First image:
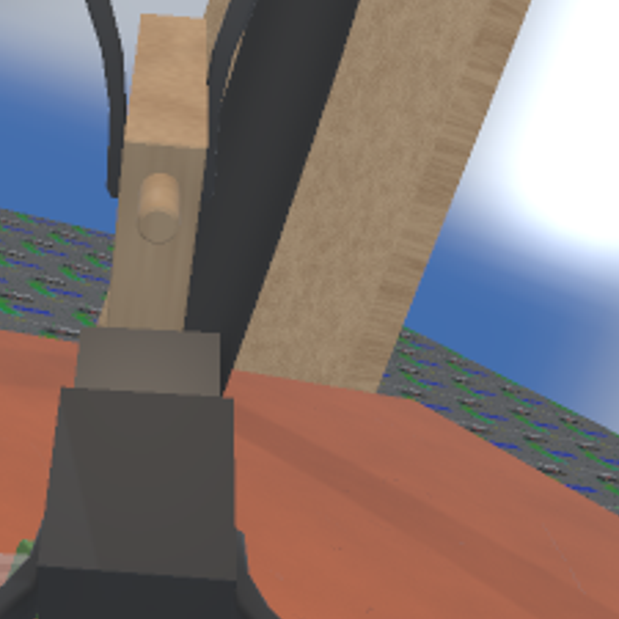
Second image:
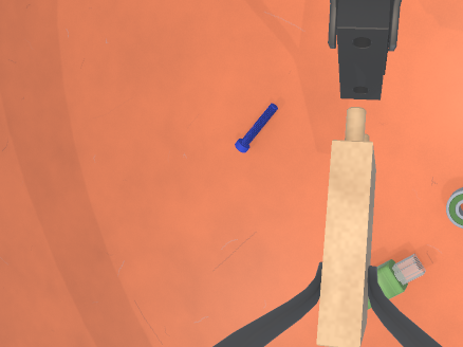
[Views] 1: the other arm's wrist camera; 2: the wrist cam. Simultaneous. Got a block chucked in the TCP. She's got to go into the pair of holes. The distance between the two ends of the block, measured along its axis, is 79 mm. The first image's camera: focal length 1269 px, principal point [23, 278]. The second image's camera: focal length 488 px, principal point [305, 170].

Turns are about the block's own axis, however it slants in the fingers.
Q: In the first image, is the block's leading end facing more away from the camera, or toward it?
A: toward

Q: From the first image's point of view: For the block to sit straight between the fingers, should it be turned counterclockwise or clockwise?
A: counterclockwise

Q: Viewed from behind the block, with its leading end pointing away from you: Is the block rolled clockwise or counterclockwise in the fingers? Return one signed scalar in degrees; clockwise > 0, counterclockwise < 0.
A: -3

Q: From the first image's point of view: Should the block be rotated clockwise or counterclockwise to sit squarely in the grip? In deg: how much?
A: counterclockwise, 3 degrees
